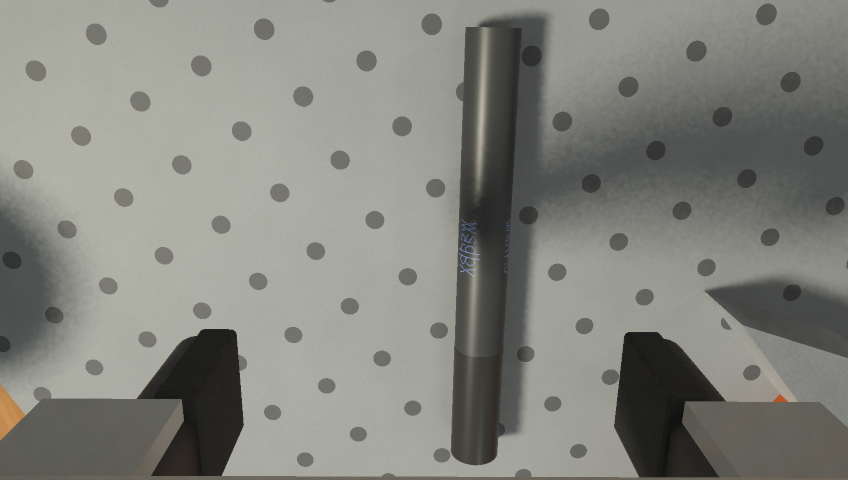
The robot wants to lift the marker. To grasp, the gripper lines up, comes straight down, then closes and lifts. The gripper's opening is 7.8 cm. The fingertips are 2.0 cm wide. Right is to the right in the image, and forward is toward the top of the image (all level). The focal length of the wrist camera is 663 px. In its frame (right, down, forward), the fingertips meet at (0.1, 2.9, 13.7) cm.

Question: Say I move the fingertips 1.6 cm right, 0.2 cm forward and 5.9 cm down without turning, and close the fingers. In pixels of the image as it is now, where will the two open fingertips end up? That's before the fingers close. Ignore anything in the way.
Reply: (347, 272) and (614, 274)

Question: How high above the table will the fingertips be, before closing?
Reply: 2.5 cm

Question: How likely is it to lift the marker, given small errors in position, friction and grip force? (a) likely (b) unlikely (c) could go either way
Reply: b

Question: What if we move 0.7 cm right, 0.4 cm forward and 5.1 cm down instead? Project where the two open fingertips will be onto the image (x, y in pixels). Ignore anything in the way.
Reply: (312, 275) and (592, 277)

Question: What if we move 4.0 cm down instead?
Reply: (279, 305) and (574, 307)

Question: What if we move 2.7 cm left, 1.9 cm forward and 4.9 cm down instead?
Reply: (181, 227) and (472, 229)

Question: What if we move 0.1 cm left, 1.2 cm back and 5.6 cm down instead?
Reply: (288, 321) and (554, 322)

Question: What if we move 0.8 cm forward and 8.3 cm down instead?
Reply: (303, 229) and (545, 231)

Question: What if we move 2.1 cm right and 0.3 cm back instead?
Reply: (343, 390) and (716, 392)
